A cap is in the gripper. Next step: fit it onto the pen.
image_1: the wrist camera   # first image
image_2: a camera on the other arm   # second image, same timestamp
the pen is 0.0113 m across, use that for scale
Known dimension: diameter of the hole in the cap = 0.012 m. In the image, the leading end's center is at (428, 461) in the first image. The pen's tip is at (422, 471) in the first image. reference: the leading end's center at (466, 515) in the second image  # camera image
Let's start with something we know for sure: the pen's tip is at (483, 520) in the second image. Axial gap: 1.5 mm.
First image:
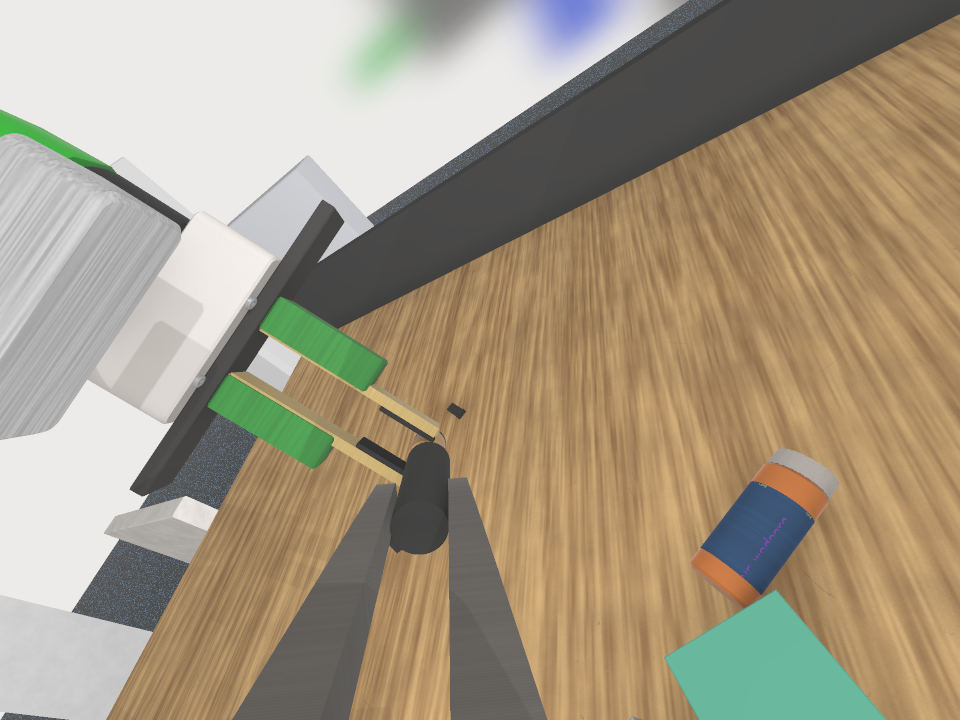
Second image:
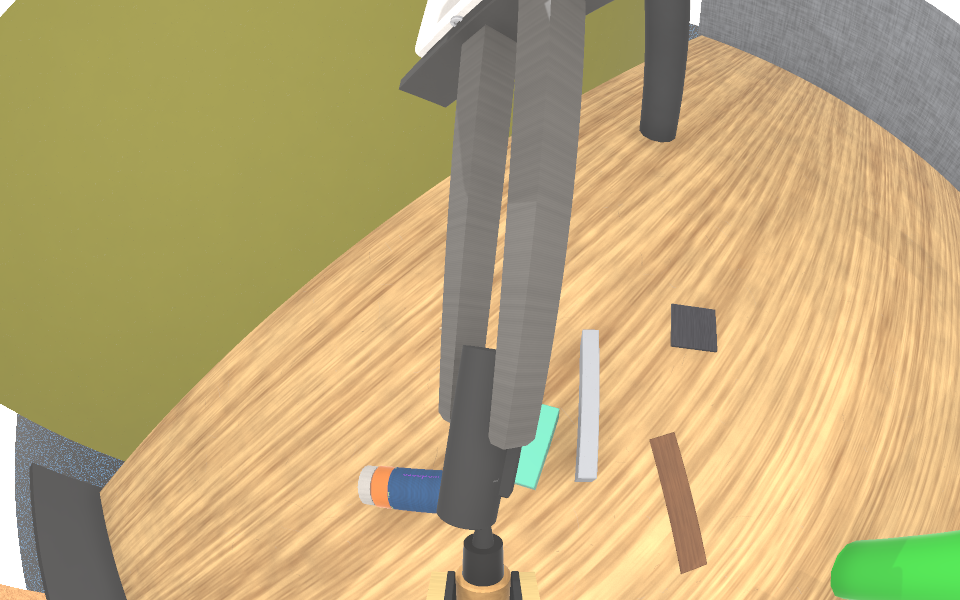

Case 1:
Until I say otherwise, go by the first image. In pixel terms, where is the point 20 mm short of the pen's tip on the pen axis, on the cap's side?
(418, 486)
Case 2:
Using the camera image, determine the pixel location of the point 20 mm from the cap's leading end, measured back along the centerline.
(425, 488)
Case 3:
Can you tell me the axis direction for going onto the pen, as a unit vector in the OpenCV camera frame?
[-0.07, 0.01, 1.00]
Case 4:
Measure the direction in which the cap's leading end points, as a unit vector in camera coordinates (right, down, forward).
[-0.06, -0.17, 0.98]
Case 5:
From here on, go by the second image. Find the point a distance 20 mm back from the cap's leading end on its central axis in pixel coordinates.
(479, 442)
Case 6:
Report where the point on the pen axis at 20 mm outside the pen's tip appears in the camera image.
(483, 450)
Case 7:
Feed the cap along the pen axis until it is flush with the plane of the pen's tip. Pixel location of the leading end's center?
(466, 520)
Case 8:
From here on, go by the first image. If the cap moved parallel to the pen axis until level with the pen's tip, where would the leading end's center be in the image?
(428, 460)
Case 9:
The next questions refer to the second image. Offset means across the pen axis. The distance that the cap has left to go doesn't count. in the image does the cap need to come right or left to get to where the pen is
right
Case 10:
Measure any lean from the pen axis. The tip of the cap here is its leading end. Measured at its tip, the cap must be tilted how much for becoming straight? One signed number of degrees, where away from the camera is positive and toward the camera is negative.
+5°
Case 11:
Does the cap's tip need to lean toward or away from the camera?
It needs to lean away from the camera.
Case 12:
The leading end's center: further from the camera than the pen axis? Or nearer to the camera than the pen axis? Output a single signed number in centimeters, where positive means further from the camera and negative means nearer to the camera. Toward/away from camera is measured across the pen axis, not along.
0.0
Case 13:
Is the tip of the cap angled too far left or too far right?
Too far left
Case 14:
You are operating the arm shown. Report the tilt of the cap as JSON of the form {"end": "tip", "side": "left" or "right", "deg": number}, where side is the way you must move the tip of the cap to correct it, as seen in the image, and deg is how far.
{"end": "tip", "side": "right", "deg": 9}
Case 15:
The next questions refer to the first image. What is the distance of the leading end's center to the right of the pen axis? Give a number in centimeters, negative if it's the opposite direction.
+0.2
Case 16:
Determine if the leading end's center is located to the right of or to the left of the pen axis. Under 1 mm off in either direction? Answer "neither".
Right
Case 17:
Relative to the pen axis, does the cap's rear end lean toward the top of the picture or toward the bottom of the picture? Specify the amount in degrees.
11° down
